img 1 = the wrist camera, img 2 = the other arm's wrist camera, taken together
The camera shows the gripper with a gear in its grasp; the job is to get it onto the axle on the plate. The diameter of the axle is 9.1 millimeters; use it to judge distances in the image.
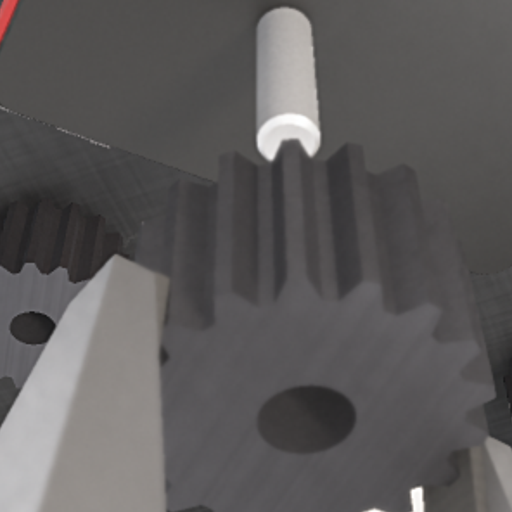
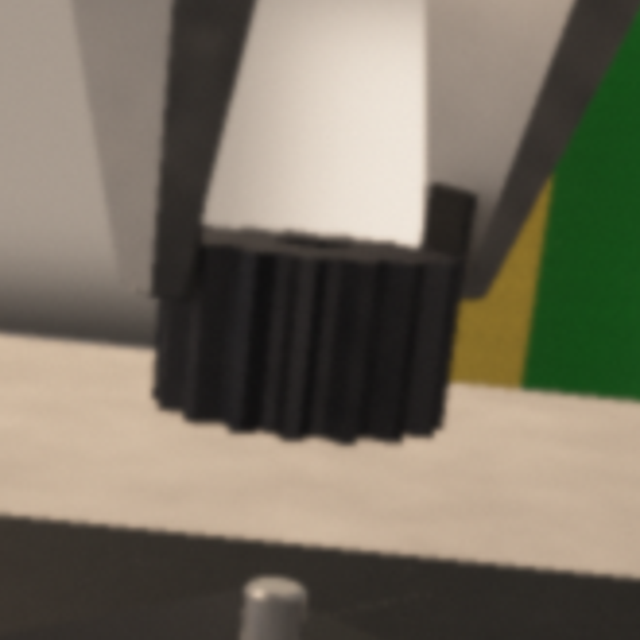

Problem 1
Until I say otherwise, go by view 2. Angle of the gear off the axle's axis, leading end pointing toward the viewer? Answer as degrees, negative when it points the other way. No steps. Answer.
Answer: 0
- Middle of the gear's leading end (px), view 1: (299, 271)
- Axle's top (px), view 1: (288, 144)
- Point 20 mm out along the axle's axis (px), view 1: (292, 236)
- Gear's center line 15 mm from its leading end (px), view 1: (303, 362)
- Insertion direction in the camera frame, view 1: [-0.09, -0.51, 0.86]
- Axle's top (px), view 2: (276, 586)
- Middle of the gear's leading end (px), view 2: (297, 410)
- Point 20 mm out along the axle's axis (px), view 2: (289, 454)
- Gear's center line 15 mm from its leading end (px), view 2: (308, 304)
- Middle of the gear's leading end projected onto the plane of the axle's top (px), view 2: (279, 585)
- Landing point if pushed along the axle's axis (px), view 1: (293, 145)
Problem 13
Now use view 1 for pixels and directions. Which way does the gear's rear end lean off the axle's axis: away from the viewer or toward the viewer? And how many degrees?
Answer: 0 degrees
